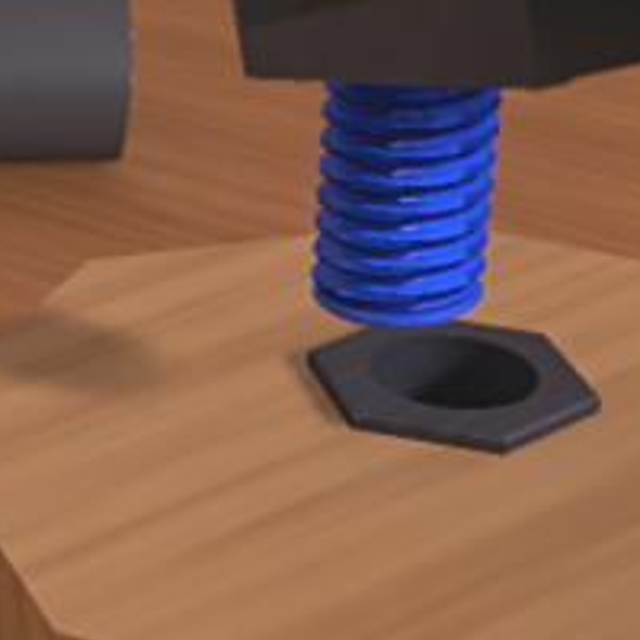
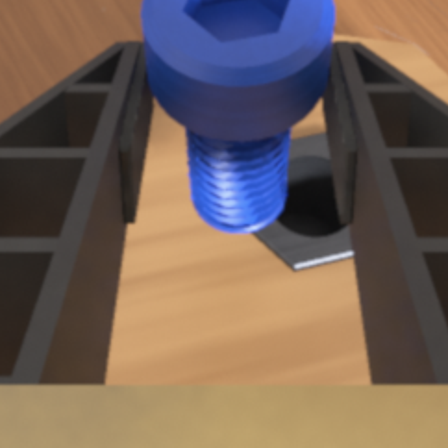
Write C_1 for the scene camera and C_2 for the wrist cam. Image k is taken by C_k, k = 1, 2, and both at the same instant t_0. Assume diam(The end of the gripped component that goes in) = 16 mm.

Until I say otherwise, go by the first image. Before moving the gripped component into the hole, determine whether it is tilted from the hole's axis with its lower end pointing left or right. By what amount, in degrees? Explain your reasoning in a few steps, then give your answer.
Lower end at [395, 296]
10 mm back along its center line: [403, 192]
If it were straight, that would be at [411, 192]
The difference has a component of 7.3 px left
At about 11.29 px/mm, that's 7.3 / 11.29 = 0.6 mm
Its top leans asin(0.6 / 10) = 3° that way, so its lower end points right
Answer: Right, 3 degrees

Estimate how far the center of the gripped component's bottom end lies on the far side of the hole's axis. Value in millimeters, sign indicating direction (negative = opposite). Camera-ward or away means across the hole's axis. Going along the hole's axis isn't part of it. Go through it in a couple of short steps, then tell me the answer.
The first image: lower end at [395, 296], hole at [452, 371]
The second image: lower end at [238, 193], hole at [312, 195]
Let g be the gap along the axis, d the offset away from the first image's camera, and s the offset to the right in the first image
s ≈ -6.5 mm
In the first image it looks 6.2 mm out along the axis: 0.91 g + 0.43 d + 0.01 s = 6.2
In the second image it looks -2.5 mm out along the axis: 0.5 g + 0.79 d - 0.35 s = -2.5
Solving: g = 13.9 mm, d = -14.8 mm
Answer: -14.8

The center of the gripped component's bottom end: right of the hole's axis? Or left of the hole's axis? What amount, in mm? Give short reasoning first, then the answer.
Lower end at [395, 296], hole at [452, 371]
Gap along the axis ≈ 13.8 mm
Pushed straight in, it lands at [375, 430]
Its miss has a component of 67.3 px left
Scale that way ≈ 10.38 px/mm
Offset = 67.3 / 10.38 = 6.5 mm
Answer: Left, 6.5 mm
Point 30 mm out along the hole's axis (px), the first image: [503, 76]
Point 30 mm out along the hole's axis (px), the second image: [334, 100]
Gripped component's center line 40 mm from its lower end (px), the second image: [238, 31]
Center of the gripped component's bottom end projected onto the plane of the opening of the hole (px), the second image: [234, 232]

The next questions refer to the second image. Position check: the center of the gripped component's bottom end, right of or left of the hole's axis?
Left
